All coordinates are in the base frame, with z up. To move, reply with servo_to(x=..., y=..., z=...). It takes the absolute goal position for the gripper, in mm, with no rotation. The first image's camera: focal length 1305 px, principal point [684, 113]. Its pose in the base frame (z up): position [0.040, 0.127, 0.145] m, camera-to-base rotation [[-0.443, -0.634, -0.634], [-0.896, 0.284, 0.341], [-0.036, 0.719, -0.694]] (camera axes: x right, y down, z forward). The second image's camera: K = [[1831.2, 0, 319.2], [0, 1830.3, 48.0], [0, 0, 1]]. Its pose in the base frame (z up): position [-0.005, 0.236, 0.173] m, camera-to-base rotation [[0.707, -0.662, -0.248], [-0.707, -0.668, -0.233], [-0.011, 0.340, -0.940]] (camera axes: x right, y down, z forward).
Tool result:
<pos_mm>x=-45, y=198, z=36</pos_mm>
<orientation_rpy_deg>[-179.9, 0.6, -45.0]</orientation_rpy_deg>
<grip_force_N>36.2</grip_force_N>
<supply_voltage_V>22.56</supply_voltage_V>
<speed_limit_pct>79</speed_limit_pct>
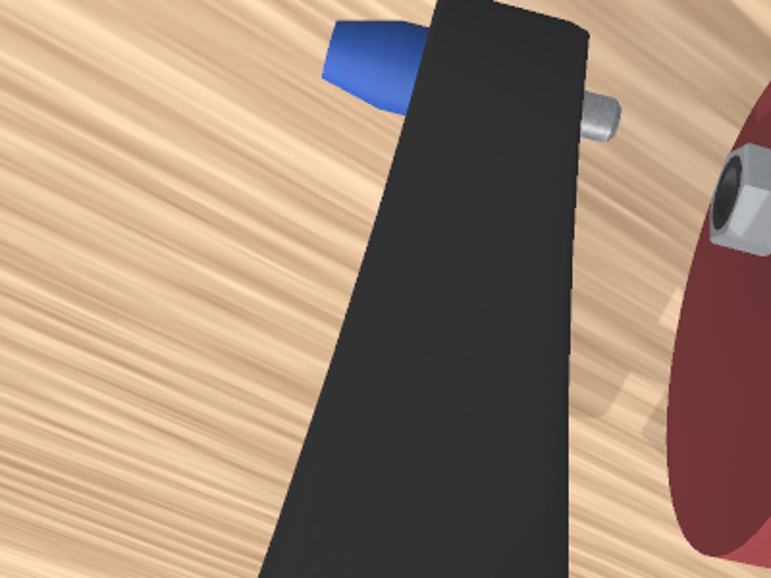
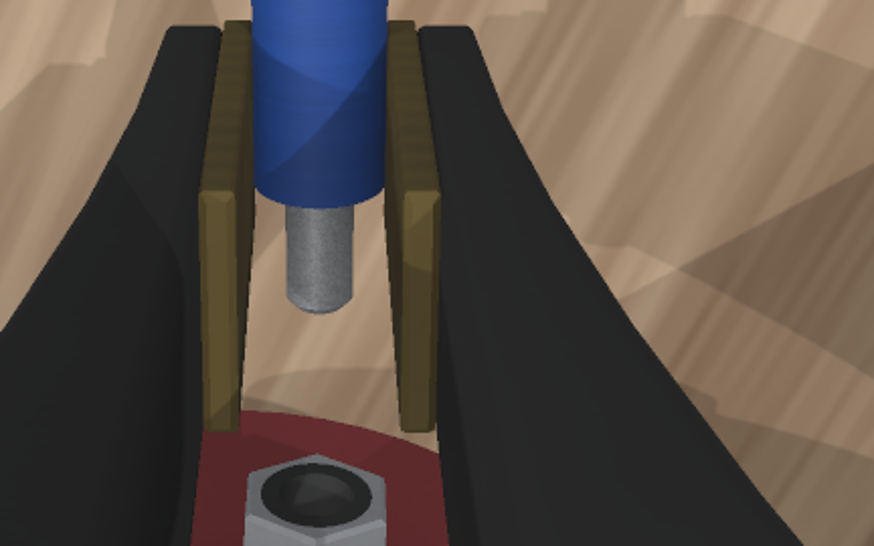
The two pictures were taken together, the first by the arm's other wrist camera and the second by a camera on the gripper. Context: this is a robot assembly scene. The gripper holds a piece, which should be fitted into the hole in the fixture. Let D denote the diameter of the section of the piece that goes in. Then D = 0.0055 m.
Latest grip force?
36.2 N
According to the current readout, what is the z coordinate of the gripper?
36
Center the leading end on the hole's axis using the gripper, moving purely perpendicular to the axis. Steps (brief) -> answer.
Now at x=-45, y=198, z=36
Move by x=0, y=0, z=6
x: -45 + 0 = -45
y: 198 + 0 = 198
z: 36 + 6 = 42
Final answer: servo_to(x=-45, y=198, z=42)
